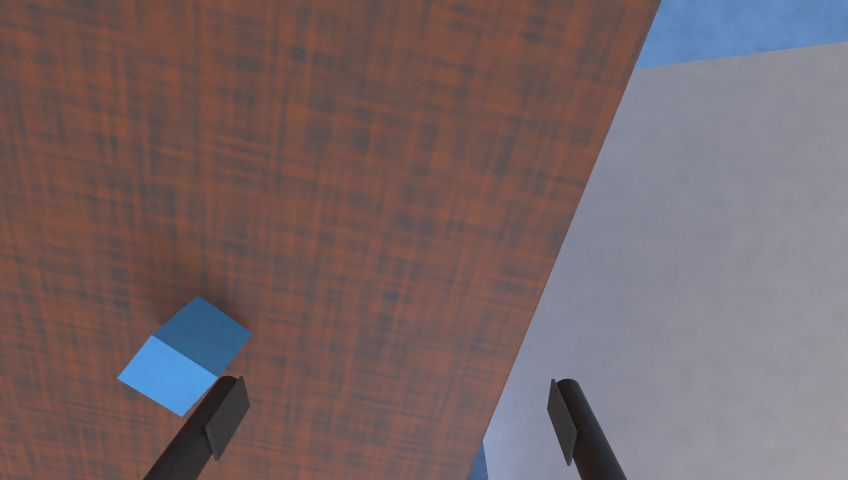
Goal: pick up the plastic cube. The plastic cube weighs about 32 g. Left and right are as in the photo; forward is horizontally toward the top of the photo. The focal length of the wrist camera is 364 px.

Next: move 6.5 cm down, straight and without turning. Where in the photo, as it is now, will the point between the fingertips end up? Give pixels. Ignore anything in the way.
[410, 281]

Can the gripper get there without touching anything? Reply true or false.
true
